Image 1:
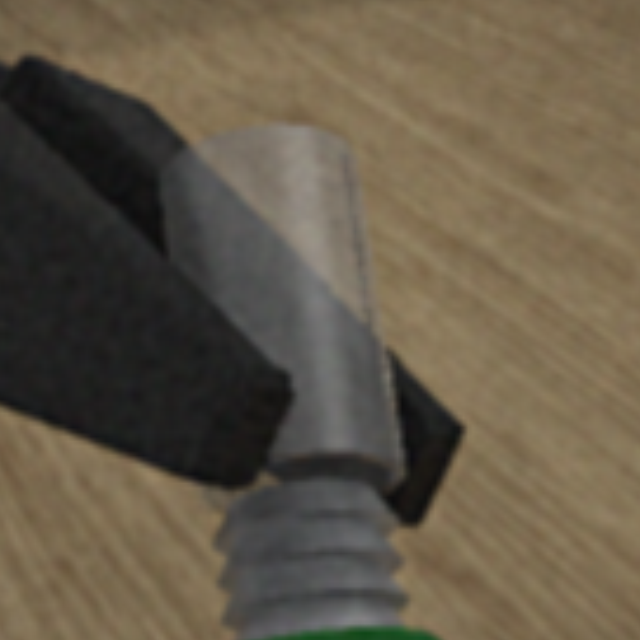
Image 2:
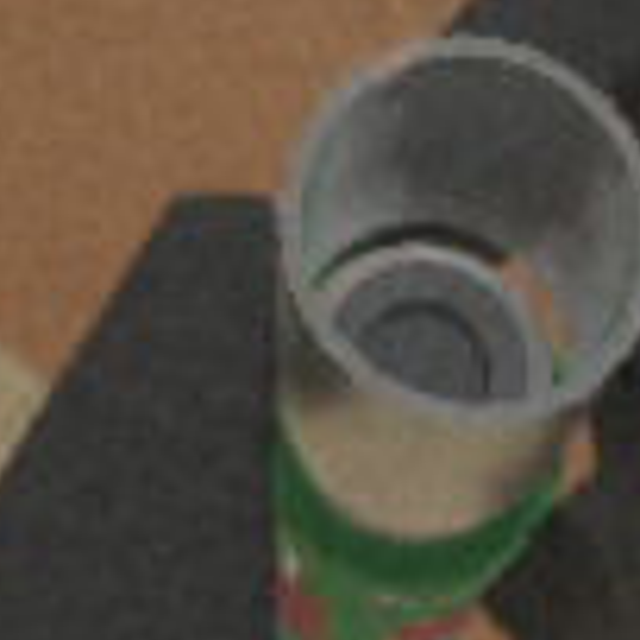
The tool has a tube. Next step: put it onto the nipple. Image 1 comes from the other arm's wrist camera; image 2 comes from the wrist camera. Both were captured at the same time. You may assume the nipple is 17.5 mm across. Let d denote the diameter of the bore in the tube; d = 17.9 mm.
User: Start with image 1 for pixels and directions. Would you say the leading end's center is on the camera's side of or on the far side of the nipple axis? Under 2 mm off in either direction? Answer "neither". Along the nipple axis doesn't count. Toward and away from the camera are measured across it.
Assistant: neither
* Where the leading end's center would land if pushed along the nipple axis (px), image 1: (300, 500)
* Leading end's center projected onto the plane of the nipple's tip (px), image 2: (425, 366)
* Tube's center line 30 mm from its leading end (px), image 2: (465, 241)
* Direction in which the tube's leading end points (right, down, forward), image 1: [0.10, 0.91, -0.41]
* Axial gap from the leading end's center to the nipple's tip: 1 mm
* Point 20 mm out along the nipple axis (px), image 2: (447, 292)
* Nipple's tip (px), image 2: (424, 367)
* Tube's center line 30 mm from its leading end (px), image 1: (263, 204)
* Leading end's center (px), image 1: (299, 487)
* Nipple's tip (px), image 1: (300, 501)
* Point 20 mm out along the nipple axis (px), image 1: (276, 306)
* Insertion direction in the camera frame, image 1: [0.10, 0.91, -0.41]
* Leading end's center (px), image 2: (426, 362)
